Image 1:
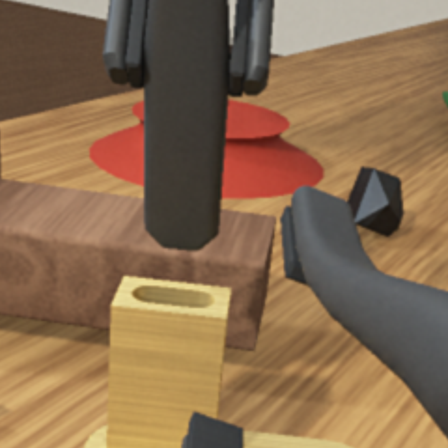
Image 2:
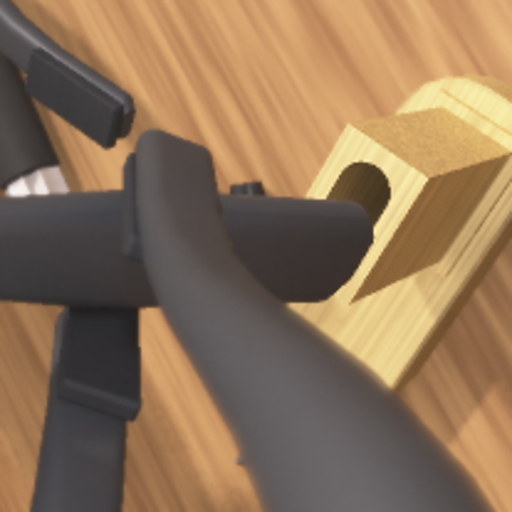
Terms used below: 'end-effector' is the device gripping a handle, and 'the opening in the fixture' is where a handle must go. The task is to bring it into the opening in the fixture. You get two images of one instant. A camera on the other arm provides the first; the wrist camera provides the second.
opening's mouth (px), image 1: (173, 296)
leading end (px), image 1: (181, 244)
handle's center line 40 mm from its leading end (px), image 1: (187, 59)
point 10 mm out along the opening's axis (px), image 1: (176, 250)
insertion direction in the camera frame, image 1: [-0.11, 0.90, 0.43]
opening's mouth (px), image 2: (348, 215)
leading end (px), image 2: (352, 252)
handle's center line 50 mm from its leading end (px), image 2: (49, 249)
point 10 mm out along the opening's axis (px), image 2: (315, 225)
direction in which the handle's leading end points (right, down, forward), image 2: [0.76, 0.04, 0.65]
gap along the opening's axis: 9.0 mm
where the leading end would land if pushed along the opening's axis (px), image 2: (380, 241)
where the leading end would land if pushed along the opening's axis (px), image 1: (178, 284)

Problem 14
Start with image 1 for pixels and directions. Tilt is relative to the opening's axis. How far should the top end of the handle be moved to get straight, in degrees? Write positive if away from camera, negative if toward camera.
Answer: +16.1°

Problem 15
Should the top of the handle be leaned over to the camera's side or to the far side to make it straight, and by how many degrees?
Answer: To the far side, 16.1 degrees.

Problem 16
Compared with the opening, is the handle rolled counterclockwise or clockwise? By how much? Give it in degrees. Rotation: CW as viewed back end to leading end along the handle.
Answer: counterclockwise, 0.8°

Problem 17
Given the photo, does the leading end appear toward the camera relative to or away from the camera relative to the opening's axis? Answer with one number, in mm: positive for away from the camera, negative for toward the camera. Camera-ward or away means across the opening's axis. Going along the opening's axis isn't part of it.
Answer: 5.9

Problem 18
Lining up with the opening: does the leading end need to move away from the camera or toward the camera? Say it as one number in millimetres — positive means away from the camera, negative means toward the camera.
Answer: -5.9

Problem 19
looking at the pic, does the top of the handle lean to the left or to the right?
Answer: left

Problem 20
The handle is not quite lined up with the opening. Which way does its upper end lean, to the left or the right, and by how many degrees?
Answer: To the left, 1.8°
